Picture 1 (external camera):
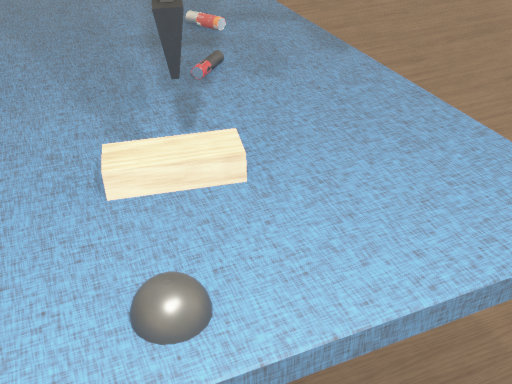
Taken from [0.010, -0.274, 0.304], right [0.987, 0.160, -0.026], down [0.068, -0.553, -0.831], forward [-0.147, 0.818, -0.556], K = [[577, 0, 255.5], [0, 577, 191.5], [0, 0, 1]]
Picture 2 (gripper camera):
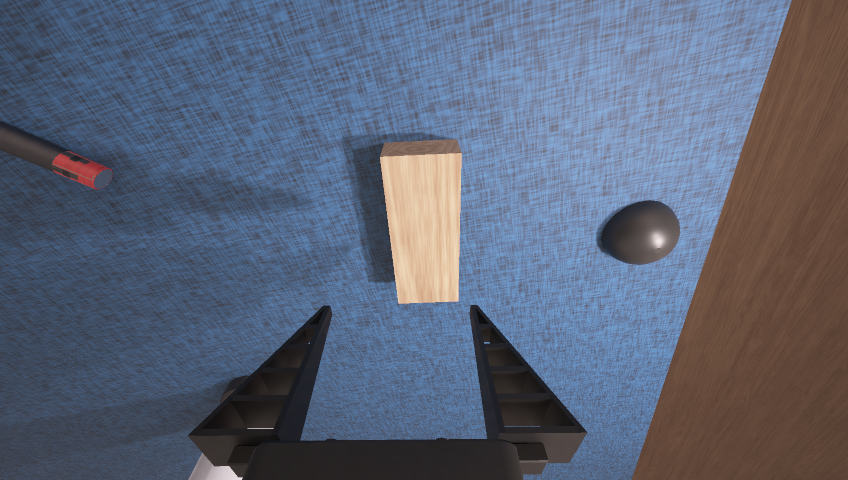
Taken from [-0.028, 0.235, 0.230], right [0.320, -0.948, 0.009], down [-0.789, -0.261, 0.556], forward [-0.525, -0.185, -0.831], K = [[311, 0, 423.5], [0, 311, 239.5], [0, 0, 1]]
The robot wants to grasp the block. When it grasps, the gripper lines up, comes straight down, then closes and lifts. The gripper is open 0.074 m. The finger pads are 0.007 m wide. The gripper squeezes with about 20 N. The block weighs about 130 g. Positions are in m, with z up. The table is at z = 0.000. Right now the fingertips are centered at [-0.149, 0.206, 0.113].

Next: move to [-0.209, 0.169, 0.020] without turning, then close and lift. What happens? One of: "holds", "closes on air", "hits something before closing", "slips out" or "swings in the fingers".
holds
